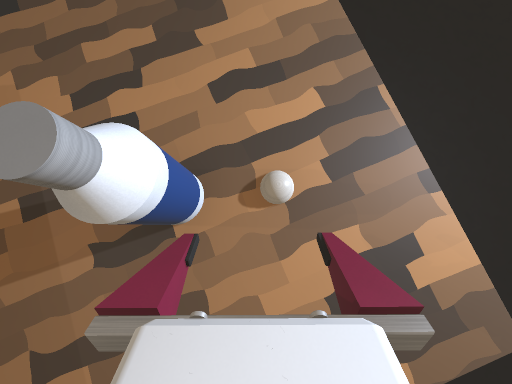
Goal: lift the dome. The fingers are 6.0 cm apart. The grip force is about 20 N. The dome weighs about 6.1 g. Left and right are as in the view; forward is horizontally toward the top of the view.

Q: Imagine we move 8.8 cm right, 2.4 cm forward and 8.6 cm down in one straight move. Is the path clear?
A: Yes.

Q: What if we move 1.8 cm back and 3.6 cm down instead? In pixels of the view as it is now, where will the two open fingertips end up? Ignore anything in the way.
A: (212, 260) and (302, 260)

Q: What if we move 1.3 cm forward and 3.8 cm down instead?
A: (214, 214) and (300, 213)

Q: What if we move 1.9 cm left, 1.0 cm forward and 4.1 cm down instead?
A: (189, 219) and (273, 218)

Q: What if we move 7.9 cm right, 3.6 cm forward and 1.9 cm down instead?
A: (336, 176) and (432, 175)
